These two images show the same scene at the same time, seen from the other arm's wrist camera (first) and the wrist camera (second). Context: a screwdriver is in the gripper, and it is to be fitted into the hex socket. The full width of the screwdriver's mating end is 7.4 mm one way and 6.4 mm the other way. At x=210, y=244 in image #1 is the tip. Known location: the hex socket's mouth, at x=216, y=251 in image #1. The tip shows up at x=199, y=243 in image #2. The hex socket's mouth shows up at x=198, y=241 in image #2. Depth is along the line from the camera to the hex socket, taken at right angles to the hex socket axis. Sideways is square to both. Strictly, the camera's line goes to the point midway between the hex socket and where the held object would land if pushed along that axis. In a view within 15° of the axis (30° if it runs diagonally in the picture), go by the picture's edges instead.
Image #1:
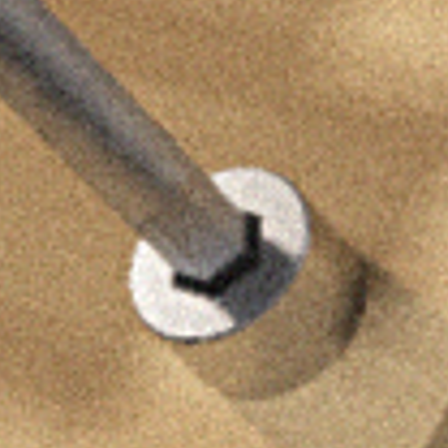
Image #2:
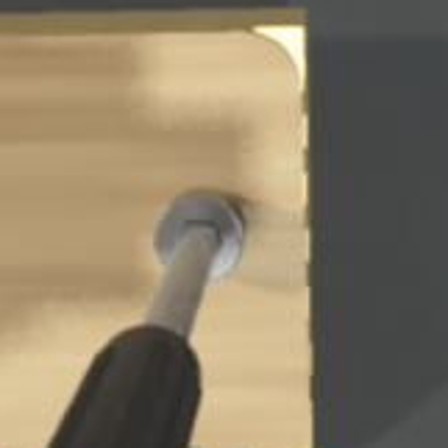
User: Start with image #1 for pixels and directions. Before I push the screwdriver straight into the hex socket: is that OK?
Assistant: Yes. It's lined up and straight, so push it straight in.
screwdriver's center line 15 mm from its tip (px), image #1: x=114, y=145
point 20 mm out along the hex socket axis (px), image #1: x=86, y=119
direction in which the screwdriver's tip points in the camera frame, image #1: [0.60, 0.54, 0.58]
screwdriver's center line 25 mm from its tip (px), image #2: x=185, y=280
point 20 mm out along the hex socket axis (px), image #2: x=187, y=270
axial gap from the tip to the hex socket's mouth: 0.0012 m
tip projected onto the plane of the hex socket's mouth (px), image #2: x=199, y=241
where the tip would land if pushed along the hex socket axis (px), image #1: x=218, y=252
